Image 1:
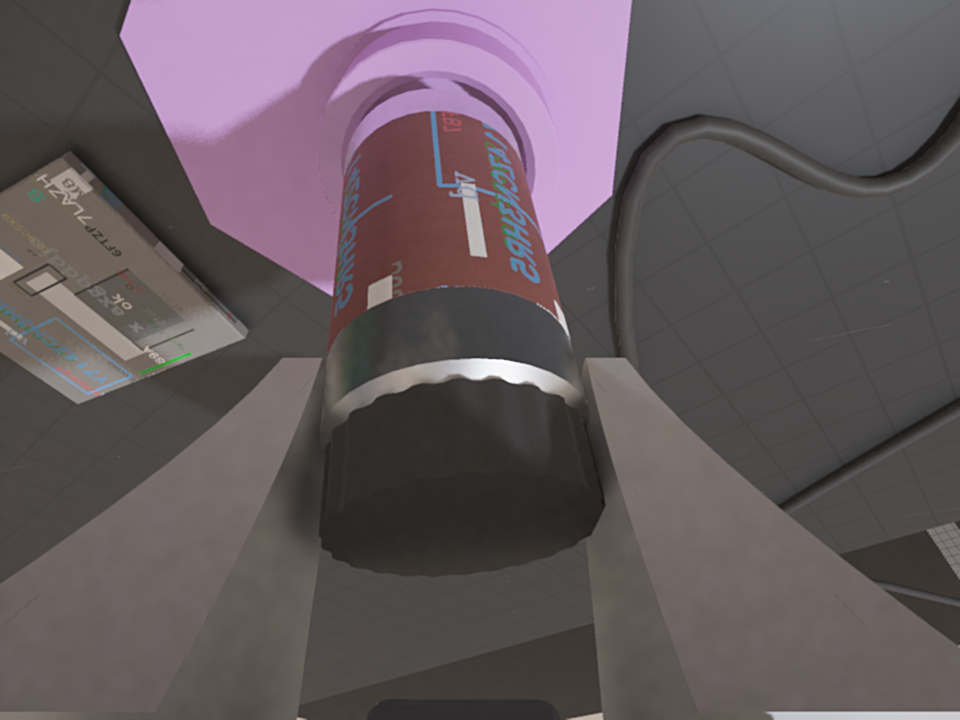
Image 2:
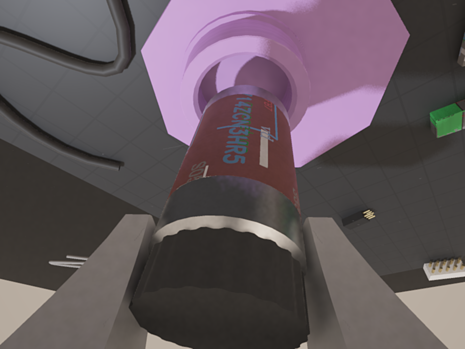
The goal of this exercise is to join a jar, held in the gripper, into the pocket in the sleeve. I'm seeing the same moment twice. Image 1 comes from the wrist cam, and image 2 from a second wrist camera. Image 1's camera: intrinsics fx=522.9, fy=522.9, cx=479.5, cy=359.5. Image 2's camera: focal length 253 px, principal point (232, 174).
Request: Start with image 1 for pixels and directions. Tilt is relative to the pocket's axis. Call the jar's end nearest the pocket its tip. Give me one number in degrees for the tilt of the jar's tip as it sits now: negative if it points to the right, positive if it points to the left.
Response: +7°

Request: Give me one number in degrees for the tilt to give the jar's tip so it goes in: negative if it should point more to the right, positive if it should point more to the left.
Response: -7°

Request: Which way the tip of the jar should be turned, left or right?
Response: It should be turned to the right.

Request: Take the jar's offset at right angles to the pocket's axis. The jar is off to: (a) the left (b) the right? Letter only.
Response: a

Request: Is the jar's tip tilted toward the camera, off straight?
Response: Yes.

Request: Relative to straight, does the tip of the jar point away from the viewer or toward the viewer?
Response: toward

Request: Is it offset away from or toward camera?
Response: Toward

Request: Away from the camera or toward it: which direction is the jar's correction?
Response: Away from the camera.

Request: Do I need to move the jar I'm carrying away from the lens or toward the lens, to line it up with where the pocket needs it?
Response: I need to move it away from the lens.
